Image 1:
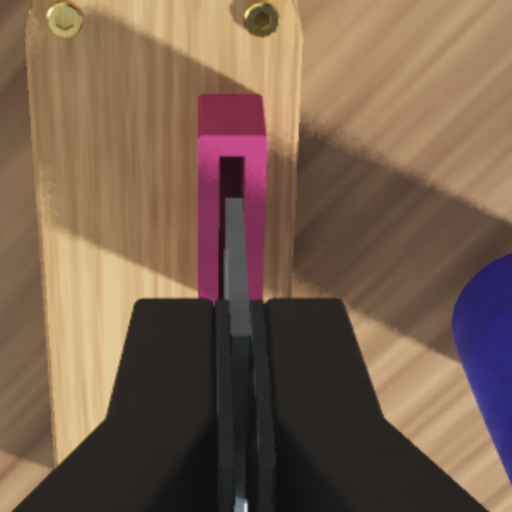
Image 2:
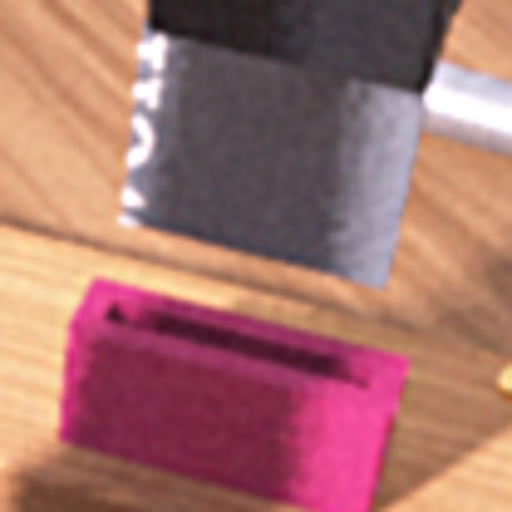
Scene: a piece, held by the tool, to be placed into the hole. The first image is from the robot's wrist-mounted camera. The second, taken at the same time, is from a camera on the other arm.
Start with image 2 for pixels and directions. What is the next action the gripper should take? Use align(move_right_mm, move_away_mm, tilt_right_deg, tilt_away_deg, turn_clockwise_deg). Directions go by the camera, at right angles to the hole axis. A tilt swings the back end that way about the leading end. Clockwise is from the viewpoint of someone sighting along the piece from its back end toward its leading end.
align(0.0, 0.0, 0, 0, 0)
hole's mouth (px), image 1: (231, 244)
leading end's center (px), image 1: (232, 283)
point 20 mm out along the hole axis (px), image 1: (234, 322)
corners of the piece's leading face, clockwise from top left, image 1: (225, 196), (242, 196), (239, 363), (223, 363)
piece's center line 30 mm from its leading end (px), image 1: (238, 419)
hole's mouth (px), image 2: (238, 343)
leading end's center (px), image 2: (253, 250)
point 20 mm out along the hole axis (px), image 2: (268, 161)
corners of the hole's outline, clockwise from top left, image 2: (113, 299), (376, 368), (368, 389), (103, 318)
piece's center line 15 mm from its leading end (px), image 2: (278, 105)
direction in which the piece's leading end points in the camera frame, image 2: [-0.08, 0.75, 0.65]
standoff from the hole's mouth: 10.5 mm
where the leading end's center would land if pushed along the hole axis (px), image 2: (238, 343)
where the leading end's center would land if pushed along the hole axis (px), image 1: (230, 244)
